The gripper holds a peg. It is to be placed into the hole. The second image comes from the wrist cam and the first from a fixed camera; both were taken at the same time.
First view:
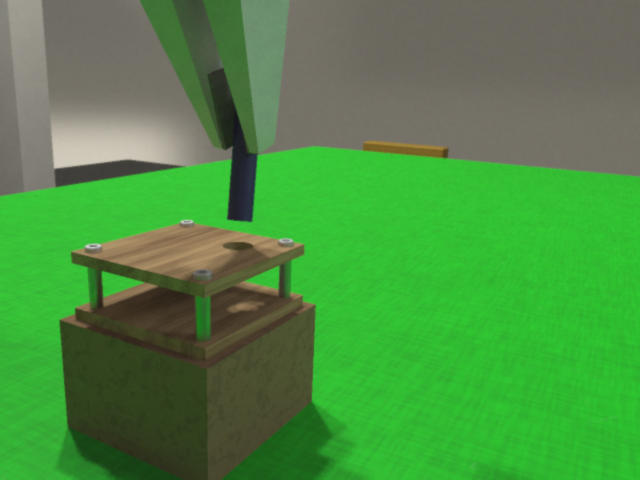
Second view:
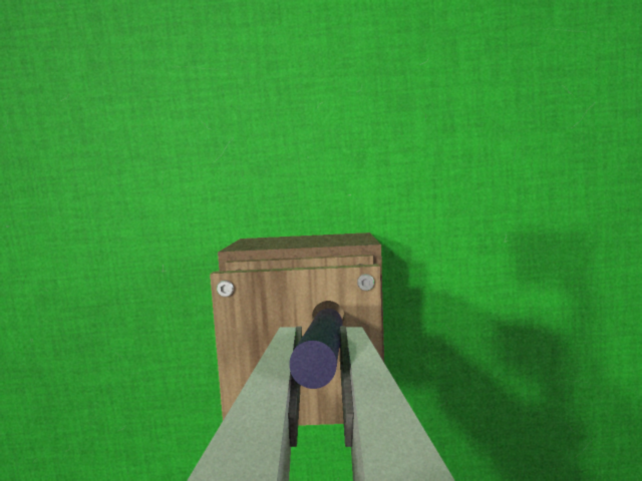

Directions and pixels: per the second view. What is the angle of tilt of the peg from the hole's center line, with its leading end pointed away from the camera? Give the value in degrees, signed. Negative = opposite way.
+11
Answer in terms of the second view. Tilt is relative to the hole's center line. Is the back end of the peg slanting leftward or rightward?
It slants leftward.
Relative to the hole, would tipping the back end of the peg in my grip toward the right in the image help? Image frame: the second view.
Yes
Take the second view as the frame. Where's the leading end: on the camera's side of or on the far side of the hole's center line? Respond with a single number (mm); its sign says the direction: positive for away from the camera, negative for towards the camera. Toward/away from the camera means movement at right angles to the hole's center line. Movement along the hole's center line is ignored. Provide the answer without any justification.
-1.1
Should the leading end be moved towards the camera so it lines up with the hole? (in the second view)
no
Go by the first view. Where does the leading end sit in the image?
(239, 220)
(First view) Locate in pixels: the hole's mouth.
(237, 245)
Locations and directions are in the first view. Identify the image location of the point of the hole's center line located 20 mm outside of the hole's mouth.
(238, 195)
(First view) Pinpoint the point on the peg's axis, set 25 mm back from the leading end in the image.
(244, 156)
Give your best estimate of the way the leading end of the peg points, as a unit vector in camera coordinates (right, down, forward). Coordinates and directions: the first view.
[-0.09, 0.99, 0.07]
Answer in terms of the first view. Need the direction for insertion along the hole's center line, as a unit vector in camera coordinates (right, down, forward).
[-0.04, 0.97, 0.26]
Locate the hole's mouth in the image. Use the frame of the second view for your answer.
(328, 316)
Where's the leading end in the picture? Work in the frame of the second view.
(328, 322)
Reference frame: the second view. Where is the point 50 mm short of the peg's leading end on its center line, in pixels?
(315, 357)
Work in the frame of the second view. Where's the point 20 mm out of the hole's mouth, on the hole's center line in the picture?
(328, 336)
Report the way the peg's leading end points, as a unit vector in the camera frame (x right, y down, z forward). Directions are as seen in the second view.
[0.08, 0.05, 1.00]
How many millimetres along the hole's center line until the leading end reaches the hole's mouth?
10.0 mm
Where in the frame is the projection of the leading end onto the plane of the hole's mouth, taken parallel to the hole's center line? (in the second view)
(328, 313)
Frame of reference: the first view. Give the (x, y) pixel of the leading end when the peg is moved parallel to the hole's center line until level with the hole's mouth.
(239, 245)
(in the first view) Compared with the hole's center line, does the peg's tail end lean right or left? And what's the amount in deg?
right, 4 degrees
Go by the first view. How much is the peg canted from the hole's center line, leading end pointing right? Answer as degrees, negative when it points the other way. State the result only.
-4
